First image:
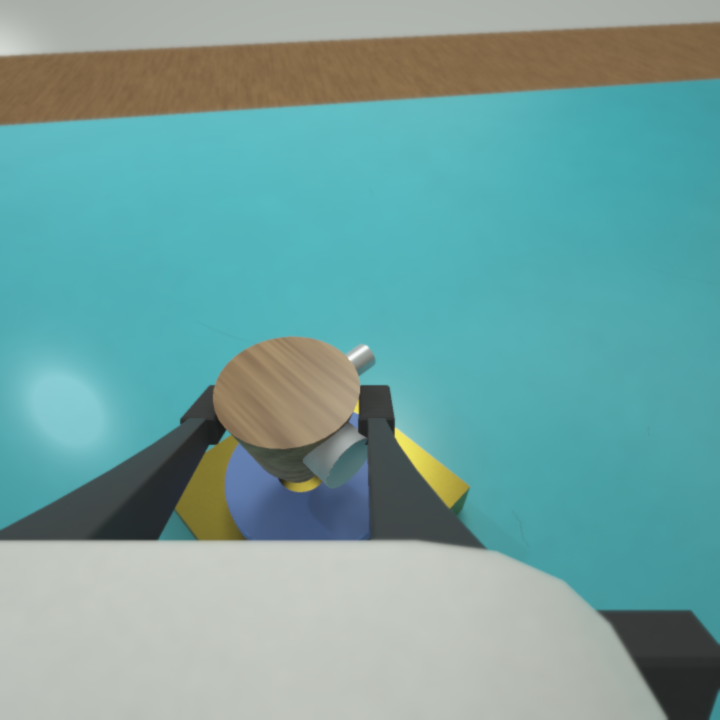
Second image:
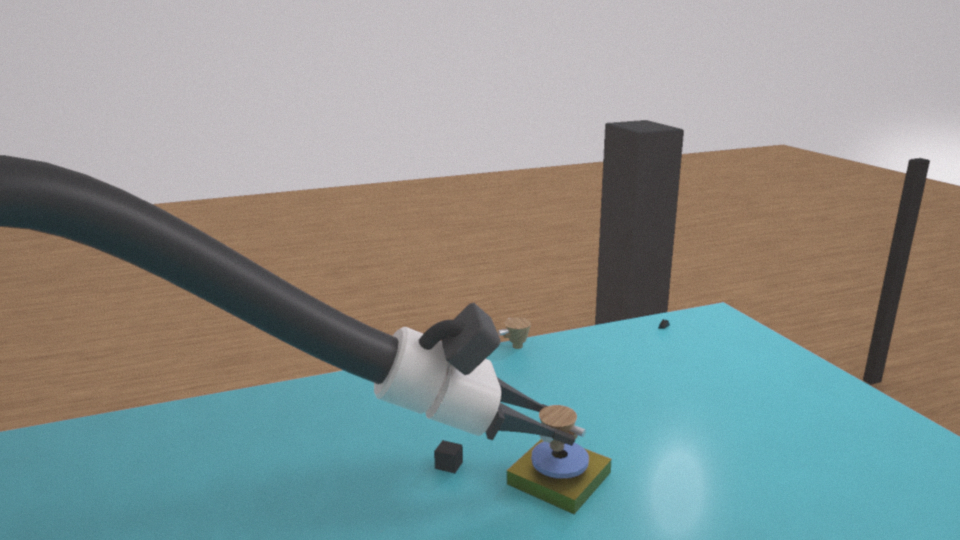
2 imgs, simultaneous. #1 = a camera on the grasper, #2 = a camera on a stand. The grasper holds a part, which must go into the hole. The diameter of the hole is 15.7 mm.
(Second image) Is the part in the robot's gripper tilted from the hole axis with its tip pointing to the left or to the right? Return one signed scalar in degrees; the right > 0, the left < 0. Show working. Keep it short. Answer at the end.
Tip at [557, 446]
30 mm back along its center line: [557, 419]
If it were straight, that would be at [558, 419]
The difference has a component of 0.1 px to the left
At about 1.1 px/mm, that's 0.1 / 1.1 = 0.1 mm
Its back end leans asin(0.1 / 30) = 0° that way
Answer: 0

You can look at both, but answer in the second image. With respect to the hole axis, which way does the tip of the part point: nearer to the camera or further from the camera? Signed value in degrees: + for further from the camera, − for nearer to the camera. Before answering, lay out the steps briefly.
Tip at [557, 446]
30 mm back along its center line: [557, 419]
If it were straight, that would be at [558, 419]
The difference has a component of 0.4 px nearer to the camera
At about 0.61 px/mm, that's 0.4 / 0.61 = 0.7 mm
Its back end leans asin(0.7 / 30) = 1° that way, so its tip points further from the camera
Answer: +1

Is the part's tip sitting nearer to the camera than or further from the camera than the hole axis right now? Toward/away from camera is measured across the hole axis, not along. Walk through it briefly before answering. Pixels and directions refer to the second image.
The second image: tip at [557, 446], hole at [559, 453]
The first image: tip at [299, 462], hole at [302, 468]
Let g be the gap along the axis, d the offset away from the second image's camera, and s the offset to the right in the second image
s ≈ -2.6 mm
In the second image it looks 5.9 mm out along the axis: 0.81 g + 0.58 d = 5.9
In the first image it looks -0.7 mm across the axis (right is positive): -0.87 d + 0.5 s = -0.7
Solving: g = 7.8 mm, d = -0.7 mm
Answer: Nearer

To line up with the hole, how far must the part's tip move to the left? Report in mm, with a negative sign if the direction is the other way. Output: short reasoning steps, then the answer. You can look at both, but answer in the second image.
Tip at [557, 446], hole at [559, 453]
Gap along the axis ≈ 7.7 mm
Pushed straight in, it lands at [556, 453]
Its miss has a component of 2.8 px to the left
Scale that way ≈ 1.08 px/mm
Offset = 2.8 / 1.08 = 2.6 mm
Answer: -2.6

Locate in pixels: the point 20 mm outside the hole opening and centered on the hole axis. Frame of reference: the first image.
[295, 430]

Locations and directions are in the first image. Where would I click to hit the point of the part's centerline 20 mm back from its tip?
[292, 422]

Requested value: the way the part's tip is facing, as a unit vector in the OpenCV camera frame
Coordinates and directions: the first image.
[-0.02, 0.68, 0.73]

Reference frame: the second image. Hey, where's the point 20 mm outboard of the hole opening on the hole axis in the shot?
[560, 435]

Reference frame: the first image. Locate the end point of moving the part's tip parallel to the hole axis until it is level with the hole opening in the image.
[301, 476]

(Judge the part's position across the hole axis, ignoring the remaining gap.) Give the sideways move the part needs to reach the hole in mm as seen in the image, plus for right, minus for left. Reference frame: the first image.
+0.7 mm
